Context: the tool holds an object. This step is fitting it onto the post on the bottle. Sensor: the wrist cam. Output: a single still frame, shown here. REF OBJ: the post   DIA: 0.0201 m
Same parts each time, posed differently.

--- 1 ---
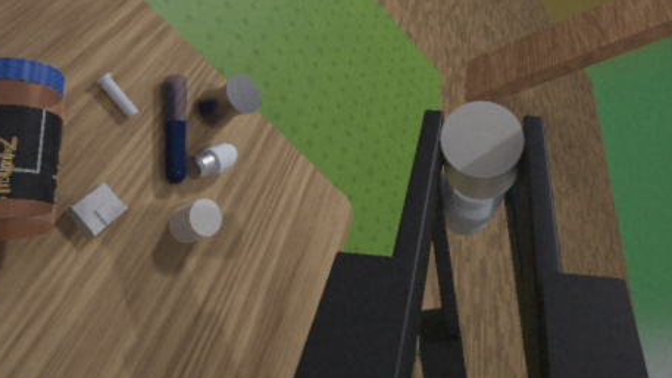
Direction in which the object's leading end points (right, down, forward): [0.09, 0.48, 0.87]
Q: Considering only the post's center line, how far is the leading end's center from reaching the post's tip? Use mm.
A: Hard to tell from nearly end-on: probably 6 to 28 mm. A look from the side would help.

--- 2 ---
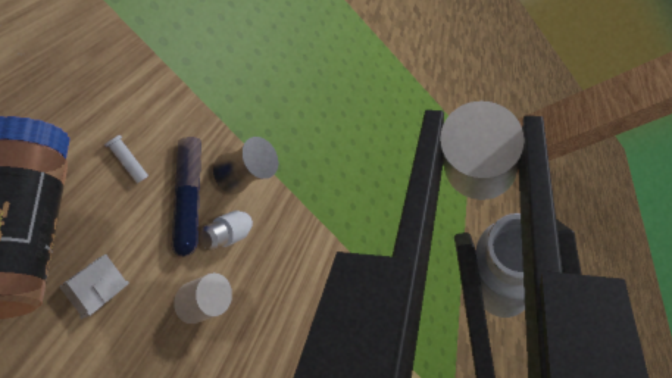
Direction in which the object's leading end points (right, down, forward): [0.09, 0.48, 0.87]
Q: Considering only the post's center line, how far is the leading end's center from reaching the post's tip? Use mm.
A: Hard to tell from nearly end-on: probably 0 to 6 mm. A look from the side would help.
